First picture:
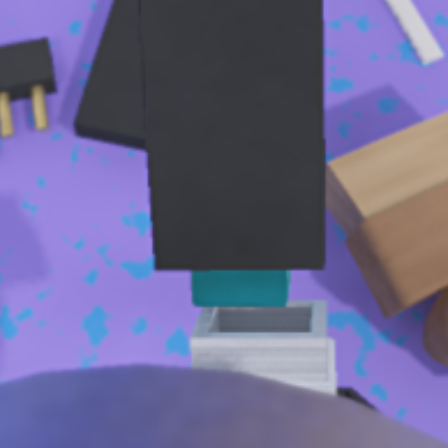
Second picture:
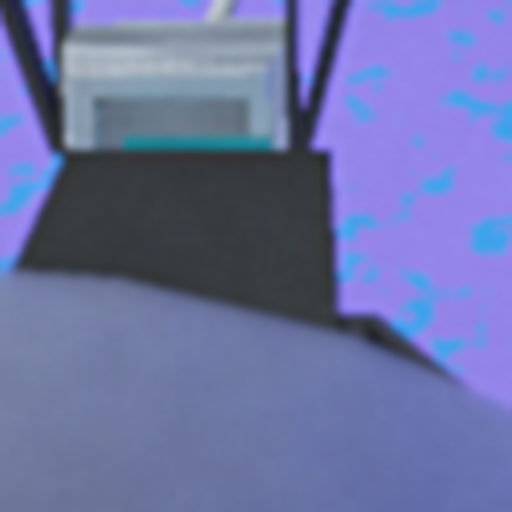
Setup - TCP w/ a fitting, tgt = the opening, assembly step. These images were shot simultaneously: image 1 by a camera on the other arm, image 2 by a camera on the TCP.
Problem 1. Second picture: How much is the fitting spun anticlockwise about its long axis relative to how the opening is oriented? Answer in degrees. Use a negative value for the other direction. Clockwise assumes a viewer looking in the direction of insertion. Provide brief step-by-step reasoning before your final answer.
Across its tip, its midline runs from x=131, y=187 to x=270, y=186
Matched to the opening, that would run from x=131, y=187 to x=270, y=185
So it's rolled about 1° clockwise
=> -1

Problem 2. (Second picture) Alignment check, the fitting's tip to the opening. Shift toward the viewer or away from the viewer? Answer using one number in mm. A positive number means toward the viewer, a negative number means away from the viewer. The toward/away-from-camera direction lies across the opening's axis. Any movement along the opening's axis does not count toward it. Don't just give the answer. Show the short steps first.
The second picture: tip at x=200, y=186, opening at x=171, y=154
The first picture: tip at x=243, y=295, opening at x=261, y=317
Let g be the gap along the axis, d the offset away from the second picture's camera, and s the offset to the right in the second picture
s ≈ 3.9 mm
In the second picture it looks 2.6 mm out along the axis: 0.27 g + 0.96 d - 0.03 s = 2.6
In the first picture it looks 4.0 mm out along the axis: 0.93 g + 0.34 d + 0.11 s = 4.0
Solving: g = 3.1 mm, d = 2.0 mm
=> 2.0

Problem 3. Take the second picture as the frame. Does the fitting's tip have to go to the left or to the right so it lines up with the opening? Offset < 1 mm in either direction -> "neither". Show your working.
Tip at x=200, y=186, opening at x=171, y=154
Gap along the axis ≈ 3.0 mm
Pushed straight in, it lands at x=202, y=178
Its miss has a component of 35.7 px to the right
Scale that way ≈ 9.15 px/mm
Offset = 35.7 / 9.15 = 3.9 mm
=> Left
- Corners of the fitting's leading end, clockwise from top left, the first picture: x=204, y=284, x=288, y=284, x=285, y=306, x=194, y=306
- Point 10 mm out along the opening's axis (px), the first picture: x=260, y=261
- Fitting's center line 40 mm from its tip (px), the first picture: x=235, y=59
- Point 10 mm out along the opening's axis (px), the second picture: x=164, y=179
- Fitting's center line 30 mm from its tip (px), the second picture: x=184, y=276
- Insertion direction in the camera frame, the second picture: [0.02, -0.29, 0.96]
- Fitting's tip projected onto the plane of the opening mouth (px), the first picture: x=243, y=311

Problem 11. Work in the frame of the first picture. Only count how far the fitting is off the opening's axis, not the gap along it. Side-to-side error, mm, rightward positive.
-3.0 mm

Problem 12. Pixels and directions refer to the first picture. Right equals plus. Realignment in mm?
3.0 mm

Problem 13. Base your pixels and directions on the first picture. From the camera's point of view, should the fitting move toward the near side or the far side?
Toward the near side.

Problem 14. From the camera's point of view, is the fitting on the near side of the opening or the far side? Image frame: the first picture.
The far side.

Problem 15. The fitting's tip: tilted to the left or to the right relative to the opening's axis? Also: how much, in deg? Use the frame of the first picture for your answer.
0°
